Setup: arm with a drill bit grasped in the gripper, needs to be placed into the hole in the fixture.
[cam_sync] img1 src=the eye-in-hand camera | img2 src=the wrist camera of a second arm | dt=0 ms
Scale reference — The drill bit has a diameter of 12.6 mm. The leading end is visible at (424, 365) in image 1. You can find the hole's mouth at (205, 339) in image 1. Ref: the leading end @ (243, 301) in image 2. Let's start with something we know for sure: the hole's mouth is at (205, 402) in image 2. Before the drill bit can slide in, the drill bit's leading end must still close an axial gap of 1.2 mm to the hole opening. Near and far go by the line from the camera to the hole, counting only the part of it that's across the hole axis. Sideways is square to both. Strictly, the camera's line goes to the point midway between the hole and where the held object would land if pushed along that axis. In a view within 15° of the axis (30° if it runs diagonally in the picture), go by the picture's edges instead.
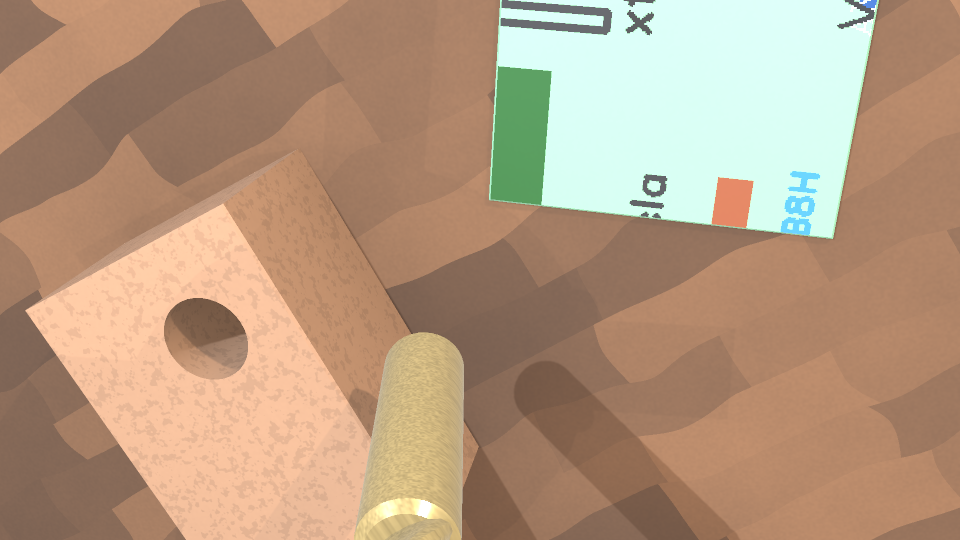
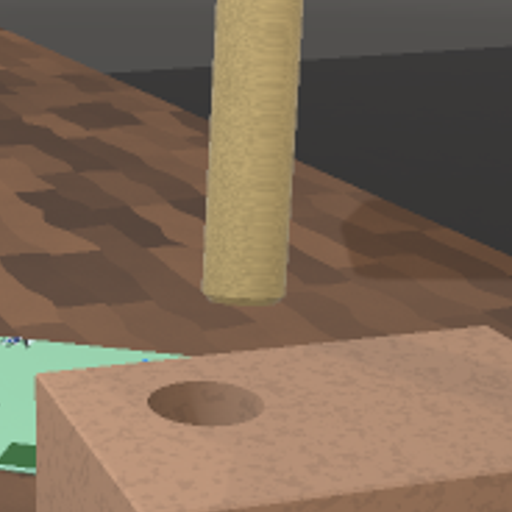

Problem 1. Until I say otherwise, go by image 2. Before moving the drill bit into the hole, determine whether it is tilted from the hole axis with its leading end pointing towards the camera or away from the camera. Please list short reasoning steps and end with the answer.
If it were straight, the drill bit would be seen about 71° from end-on
It's seen about 83° from end-on
Its back end leans 83 - 71 = 12° away from the camera, so its leading end points towards the camera
=> Towards
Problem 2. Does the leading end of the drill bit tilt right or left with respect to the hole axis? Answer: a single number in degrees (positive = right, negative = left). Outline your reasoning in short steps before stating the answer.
Leading end at (243, 301)
30 mm back along its center line: (254, 100)
If it were straight, that would be at (254, 103)
The difference has a component of 0.4 px right
At about 6.92 px/mm, that's 0.4 / 6.92 = 0.1 mm
Its back end leans asin(0.1 / 30) = 0° that way
=> 0
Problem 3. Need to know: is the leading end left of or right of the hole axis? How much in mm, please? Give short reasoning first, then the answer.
Leading end at (243, 301), hole at (205, 402)
Gap along the axis ≈ 1.2 mm
Pushed straight in, it lands at (242, 309)
Its miss has a component of 31.5 px right
Scale that way ≈ 7.16 px/mm
Offset = 31.5 / 7.16 = 4.4 mm
=> Right, 4.4 mm
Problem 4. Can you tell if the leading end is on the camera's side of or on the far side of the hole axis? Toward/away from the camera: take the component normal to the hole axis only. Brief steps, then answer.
Image 2: leading end at (243, 301), hole at (205, 402)
Image 1: leading end at (424, 365), hole at (205, 339)
Let g be the gap along the axis, d the offset away from image 2's camera, and s the offset to the right in image 2
s ≈ 4.4 mm
In image 2 it looks 15.7 mm out along the axis: 0.92 g + 0.39 d = 15.7
In image 1 it looks -20.7 mm out along the axis: 0.6 g - 0.63 d + 0.5 s = -20.7
Solving: g = 1.2 mm, d = 37.5 mm
=> Far side
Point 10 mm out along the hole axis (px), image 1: (178, 366)
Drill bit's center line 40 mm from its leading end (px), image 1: (411, 508)
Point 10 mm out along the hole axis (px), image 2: (209, 329)
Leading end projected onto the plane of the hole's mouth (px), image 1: (426, 361)
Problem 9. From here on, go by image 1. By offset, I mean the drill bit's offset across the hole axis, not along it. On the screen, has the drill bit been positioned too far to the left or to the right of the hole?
It has been positioned too far to the right.
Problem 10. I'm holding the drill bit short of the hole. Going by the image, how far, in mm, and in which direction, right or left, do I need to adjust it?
30.5 mm, left
